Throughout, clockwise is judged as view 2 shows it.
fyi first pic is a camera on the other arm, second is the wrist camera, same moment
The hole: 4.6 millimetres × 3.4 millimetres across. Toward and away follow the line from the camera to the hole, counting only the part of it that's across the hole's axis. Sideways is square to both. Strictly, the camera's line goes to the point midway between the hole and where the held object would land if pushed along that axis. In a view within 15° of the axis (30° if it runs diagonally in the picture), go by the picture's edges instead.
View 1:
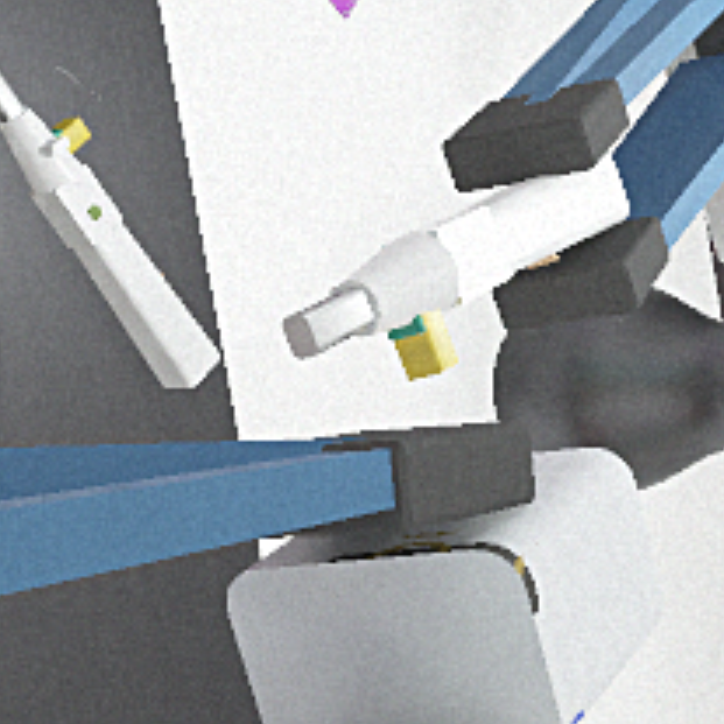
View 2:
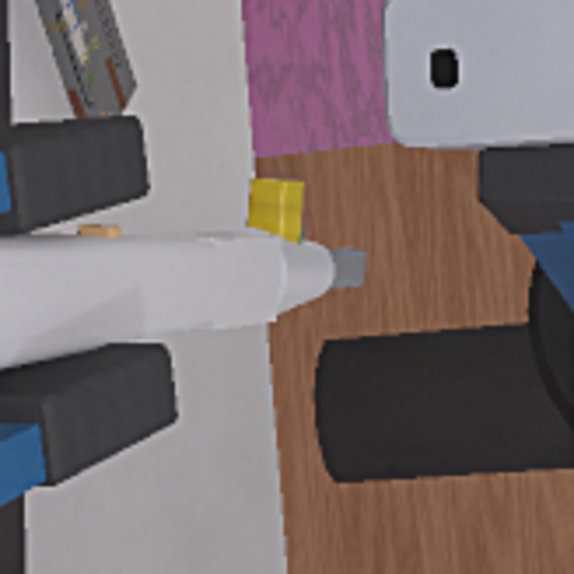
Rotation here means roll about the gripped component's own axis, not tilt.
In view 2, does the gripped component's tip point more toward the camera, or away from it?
Away
